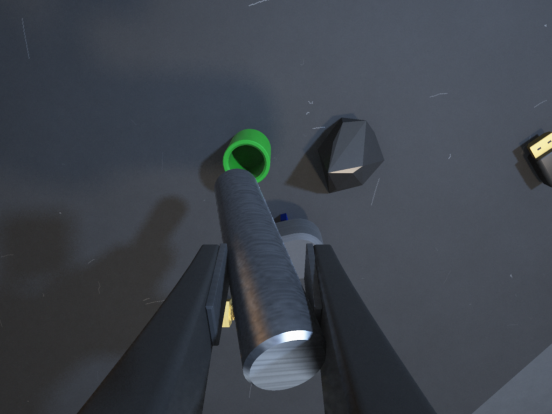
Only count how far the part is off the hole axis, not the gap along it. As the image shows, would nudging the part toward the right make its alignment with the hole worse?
No

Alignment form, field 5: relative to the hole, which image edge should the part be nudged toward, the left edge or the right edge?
Right edge

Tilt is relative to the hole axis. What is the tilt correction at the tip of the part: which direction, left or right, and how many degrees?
Right, 15°

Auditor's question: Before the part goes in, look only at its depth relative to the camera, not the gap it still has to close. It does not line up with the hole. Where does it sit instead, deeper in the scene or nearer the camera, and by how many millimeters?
Nearer the camera, 2.7 mm

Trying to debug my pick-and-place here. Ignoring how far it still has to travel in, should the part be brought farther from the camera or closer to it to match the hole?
Farther

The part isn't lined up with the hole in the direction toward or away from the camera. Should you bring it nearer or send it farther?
Farther
